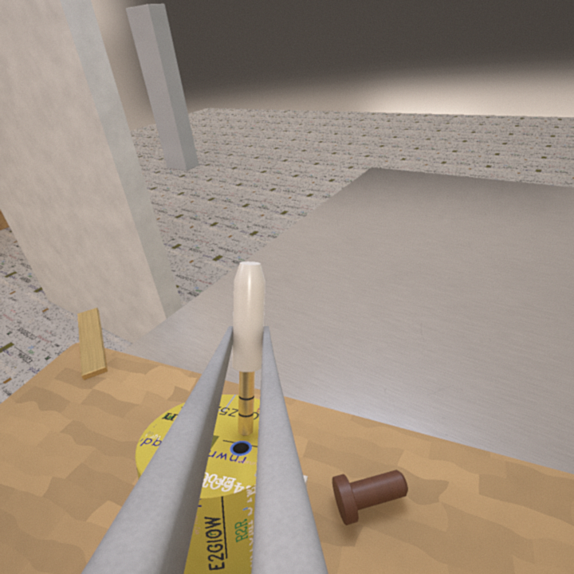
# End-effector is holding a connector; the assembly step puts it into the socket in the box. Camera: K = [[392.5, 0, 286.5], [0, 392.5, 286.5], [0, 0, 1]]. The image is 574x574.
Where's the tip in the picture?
(245,432)

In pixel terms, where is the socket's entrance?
(240,448)

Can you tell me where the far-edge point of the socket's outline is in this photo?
(240,442)

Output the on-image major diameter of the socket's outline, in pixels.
17

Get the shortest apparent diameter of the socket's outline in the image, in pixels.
11

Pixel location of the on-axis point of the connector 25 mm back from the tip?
(247,377)

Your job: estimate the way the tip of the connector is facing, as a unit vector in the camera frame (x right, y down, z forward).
[-0.05, 0.98, 0.21]

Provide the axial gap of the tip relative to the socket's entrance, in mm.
1.7

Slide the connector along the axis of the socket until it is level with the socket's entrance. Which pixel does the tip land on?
(245,436)

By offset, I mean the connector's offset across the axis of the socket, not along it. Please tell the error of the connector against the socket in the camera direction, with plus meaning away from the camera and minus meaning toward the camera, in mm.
+7.0 mm

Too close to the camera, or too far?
Too far.

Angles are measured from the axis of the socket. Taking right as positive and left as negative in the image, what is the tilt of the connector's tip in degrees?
-4.0°

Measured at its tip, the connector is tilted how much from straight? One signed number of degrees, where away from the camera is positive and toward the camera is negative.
-4.3°

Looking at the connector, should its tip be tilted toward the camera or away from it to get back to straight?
away
